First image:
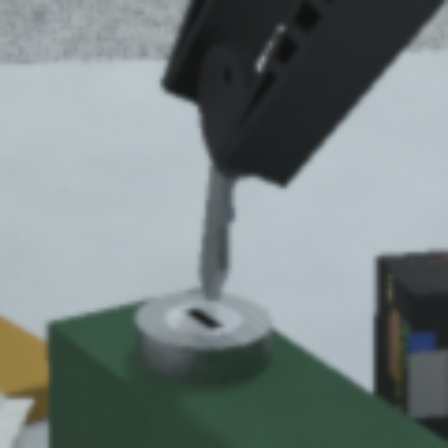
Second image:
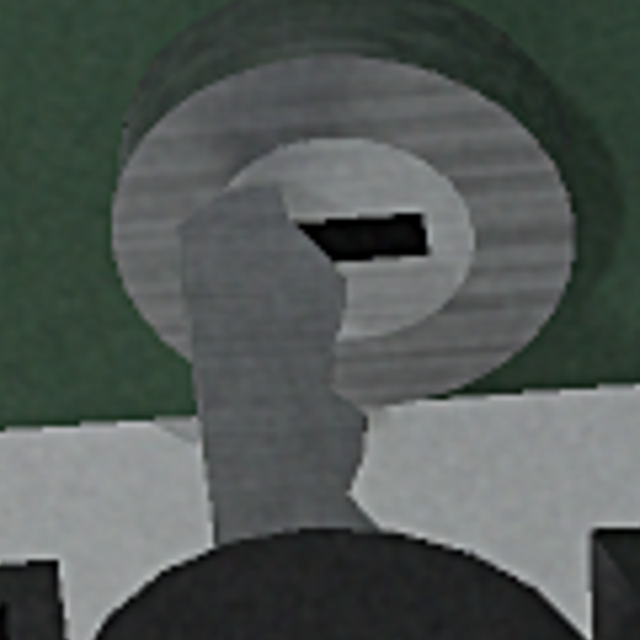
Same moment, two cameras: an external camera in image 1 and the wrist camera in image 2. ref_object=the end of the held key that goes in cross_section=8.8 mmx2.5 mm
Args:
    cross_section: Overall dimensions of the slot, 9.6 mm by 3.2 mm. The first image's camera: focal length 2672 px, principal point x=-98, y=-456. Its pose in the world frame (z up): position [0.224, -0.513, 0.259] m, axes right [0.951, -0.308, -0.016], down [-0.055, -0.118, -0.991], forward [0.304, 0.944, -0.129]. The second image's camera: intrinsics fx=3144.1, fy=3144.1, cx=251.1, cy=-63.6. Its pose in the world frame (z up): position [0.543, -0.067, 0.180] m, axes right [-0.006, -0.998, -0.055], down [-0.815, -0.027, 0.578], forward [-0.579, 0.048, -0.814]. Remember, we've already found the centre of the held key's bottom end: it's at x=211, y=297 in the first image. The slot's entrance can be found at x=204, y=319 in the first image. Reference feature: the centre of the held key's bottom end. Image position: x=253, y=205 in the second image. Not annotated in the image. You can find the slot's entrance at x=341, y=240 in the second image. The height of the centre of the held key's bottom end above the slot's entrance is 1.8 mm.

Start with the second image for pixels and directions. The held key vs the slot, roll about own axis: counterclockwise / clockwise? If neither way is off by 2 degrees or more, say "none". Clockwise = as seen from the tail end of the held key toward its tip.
clockwise
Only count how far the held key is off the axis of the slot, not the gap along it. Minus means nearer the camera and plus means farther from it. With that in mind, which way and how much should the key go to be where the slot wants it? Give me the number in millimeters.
+3.6 mm
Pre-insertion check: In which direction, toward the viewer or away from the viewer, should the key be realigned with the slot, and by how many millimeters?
Away from the viewer, 3.6 mm
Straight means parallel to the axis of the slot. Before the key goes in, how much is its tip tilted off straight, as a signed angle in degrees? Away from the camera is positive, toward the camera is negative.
+2.5°
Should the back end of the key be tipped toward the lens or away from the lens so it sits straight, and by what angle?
Away from the lens, 2.5°
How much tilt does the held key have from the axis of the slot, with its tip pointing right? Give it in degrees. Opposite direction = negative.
-8.9
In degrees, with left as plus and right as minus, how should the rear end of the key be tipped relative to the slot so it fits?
+8.9°
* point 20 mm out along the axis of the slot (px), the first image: x=203, y=218
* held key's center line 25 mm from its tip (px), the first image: x=224, y=180
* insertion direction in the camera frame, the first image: [0.02, 0.99, 0.13]
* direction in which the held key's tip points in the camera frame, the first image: [-0.07, 0.96, 0.26]
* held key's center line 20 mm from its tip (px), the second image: x=294, y=452
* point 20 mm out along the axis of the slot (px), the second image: x=329, y=497
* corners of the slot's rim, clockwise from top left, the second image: x=253, y=225, x=422, y=211, x=429, y=254, x=262, y=268
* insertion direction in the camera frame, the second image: [0.05, -0.58, 0.81]
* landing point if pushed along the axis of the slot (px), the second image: x=255, y=185
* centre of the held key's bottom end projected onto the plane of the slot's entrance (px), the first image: x=211, y=306
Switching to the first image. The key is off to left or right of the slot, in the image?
Right
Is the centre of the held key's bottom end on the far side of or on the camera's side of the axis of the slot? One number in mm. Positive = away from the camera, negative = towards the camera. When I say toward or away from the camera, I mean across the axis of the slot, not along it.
6.0
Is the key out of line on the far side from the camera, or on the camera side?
On the far side from the camera, 6.0 mm.
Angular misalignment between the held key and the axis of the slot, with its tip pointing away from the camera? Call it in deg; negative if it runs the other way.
7.4
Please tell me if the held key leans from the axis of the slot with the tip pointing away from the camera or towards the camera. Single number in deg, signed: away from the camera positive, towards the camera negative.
7.4
